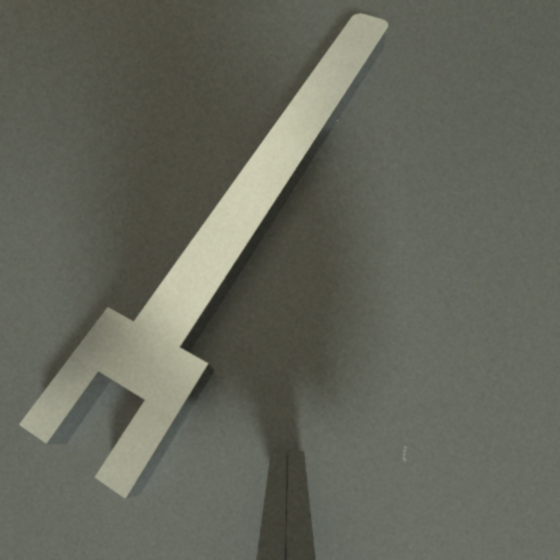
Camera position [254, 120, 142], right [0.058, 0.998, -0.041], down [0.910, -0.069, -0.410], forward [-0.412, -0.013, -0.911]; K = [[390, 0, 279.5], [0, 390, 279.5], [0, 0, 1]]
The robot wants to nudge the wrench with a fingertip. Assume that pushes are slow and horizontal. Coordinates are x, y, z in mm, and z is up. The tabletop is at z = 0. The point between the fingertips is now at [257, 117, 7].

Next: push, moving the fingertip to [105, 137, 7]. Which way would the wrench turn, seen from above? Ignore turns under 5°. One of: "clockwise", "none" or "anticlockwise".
anticlockwise

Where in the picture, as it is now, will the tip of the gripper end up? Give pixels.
[309, 107]

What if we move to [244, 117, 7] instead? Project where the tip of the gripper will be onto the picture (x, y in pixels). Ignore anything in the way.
[285, 422]

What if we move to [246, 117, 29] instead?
[283, 425]

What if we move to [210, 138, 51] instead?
[353, 264]
